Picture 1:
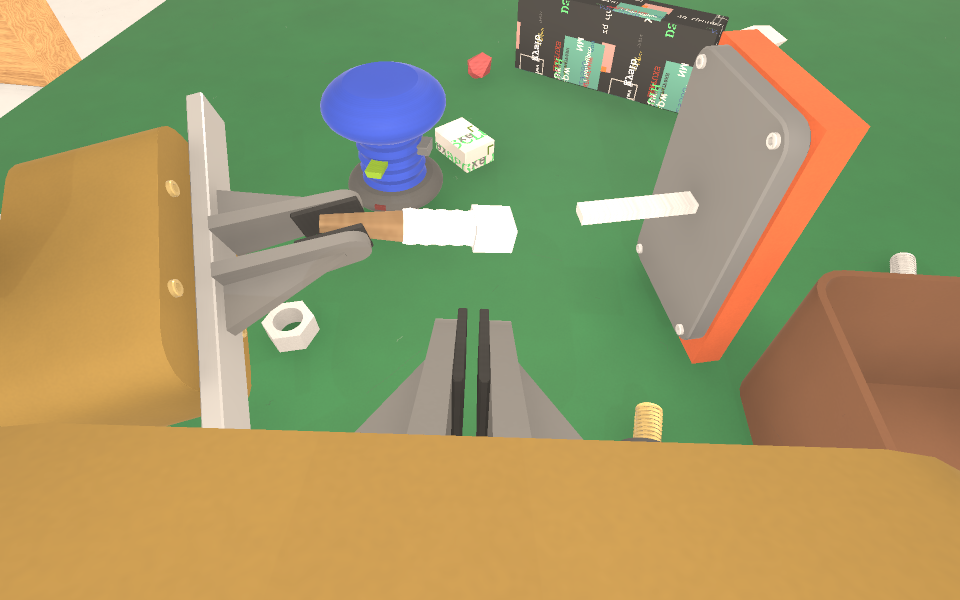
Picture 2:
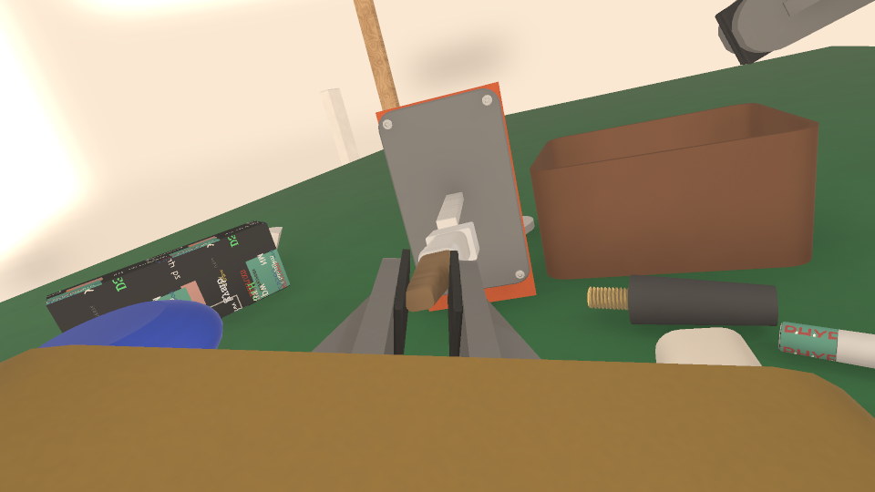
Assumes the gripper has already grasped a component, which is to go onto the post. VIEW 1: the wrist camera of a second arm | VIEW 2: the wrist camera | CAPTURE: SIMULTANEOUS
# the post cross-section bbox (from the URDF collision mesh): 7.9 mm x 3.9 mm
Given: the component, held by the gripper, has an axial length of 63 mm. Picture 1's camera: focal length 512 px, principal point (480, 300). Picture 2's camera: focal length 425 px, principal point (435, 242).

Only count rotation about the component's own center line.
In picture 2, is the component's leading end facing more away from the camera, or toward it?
away

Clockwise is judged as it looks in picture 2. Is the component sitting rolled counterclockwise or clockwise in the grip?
counterclockwise

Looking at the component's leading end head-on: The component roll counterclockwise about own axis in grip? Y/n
no
